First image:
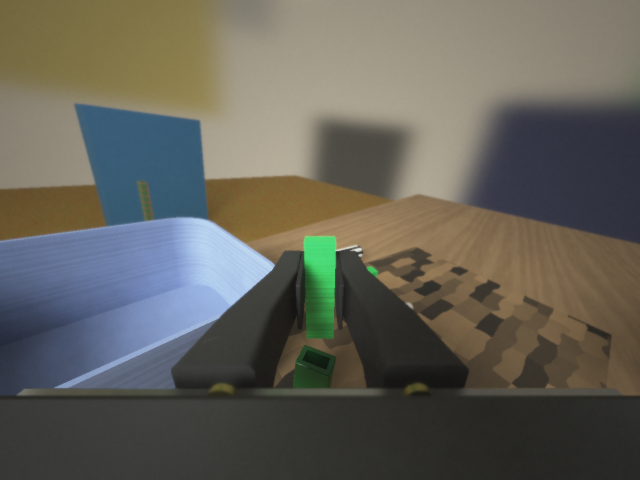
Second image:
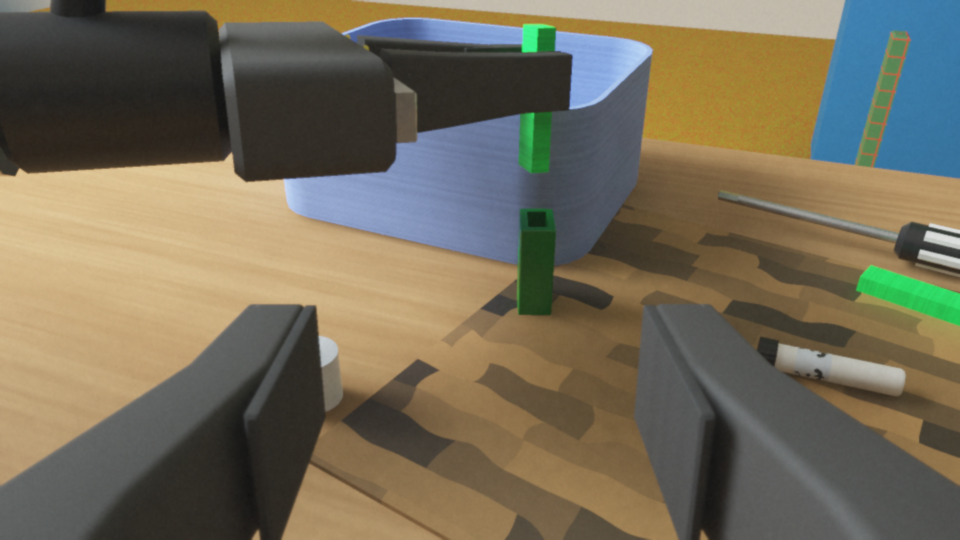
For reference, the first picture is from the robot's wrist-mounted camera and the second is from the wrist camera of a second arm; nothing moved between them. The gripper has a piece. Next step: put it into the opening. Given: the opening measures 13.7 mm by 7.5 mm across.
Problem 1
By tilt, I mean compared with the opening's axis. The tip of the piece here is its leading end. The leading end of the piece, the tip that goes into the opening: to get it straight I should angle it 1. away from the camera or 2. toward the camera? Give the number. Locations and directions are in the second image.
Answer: 1
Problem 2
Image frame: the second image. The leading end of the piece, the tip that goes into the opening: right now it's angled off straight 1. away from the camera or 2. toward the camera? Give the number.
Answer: 2
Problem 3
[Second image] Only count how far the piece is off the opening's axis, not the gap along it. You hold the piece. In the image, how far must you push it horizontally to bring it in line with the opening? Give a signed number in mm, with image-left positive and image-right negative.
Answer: -2.3 mm
